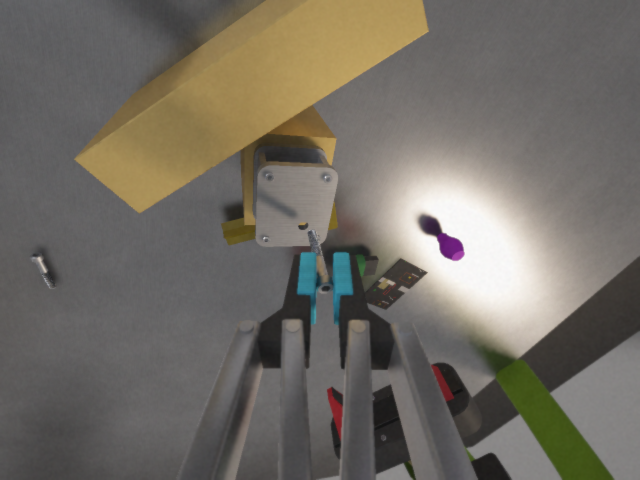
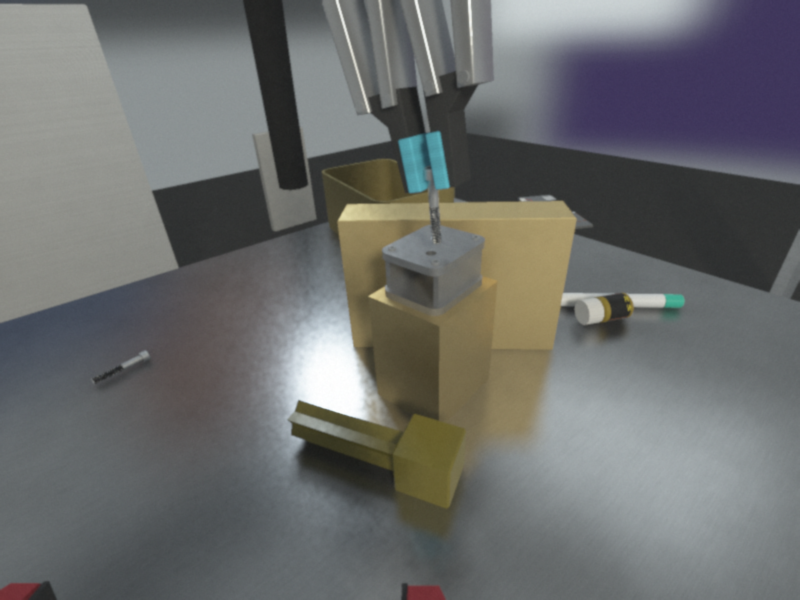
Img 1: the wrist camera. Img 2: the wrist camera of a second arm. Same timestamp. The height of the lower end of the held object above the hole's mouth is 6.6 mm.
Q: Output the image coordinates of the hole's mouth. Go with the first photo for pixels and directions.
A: (303, 225)
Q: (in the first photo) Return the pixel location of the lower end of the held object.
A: (312, 232)
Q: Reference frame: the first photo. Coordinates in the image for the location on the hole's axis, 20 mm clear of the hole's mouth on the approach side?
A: (310, 249)
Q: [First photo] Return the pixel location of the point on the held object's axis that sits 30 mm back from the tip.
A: (322, 276)
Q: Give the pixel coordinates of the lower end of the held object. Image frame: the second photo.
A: (436, 242)
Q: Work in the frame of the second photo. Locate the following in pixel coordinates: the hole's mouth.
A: (431, 253)
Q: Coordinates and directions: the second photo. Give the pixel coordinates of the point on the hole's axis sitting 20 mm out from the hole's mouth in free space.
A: (430, 215)
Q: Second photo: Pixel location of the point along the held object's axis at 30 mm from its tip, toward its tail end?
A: (432, 183)
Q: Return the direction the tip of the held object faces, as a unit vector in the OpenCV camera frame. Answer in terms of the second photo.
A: [0.11, 0.83, 0.54]
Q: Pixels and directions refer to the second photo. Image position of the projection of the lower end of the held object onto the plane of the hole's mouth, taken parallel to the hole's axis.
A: (436, 254)
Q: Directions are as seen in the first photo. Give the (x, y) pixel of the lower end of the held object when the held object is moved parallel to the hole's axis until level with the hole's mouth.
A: (309, 225)
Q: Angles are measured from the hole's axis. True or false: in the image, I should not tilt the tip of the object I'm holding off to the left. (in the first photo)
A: False
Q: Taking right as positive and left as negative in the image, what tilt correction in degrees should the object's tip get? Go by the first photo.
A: -3°
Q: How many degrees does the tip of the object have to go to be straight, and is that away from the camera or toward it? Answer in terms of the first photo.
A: 3°, away from the camera
